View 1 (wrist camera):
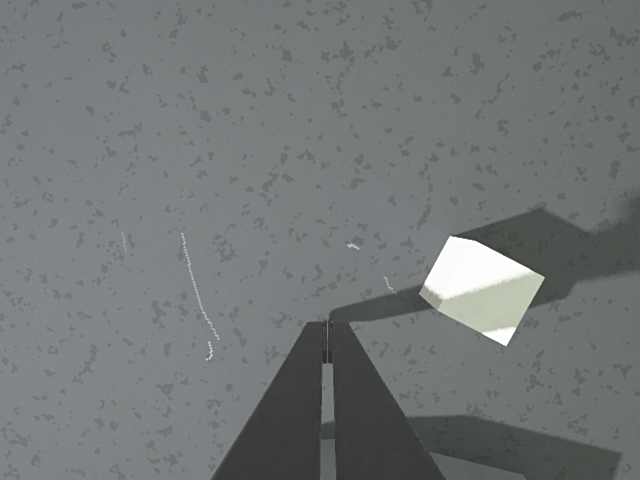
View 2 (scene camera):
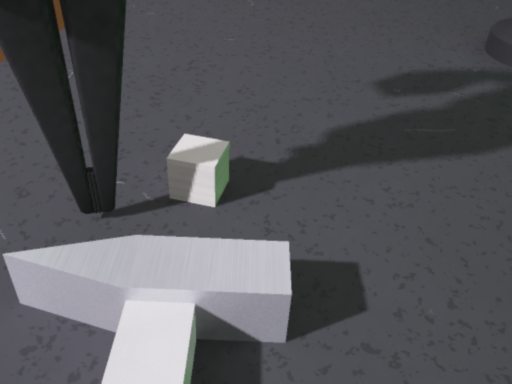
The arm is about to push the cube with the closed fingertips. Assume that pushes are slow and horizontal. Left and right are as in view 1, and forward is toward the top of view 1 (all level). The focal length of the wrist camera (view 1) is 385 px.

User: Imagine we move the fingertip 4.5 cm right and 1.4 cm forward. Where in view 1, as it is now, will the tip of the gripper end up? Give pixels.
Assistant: [453, 287]

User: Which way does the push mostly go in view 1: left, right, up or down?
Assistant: right

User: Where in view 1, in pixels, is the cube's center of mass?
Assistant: [475, 286]

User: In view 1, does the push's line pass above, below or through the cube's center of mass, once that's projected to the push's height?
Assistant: Through it

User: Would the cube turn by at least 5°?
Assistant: No.
